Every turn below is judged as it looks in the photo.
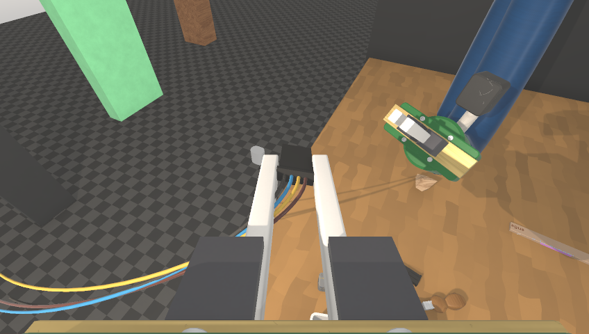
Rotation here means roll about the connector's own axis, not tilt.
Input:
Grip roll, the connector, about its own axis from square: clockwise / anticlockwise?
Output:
clockwise
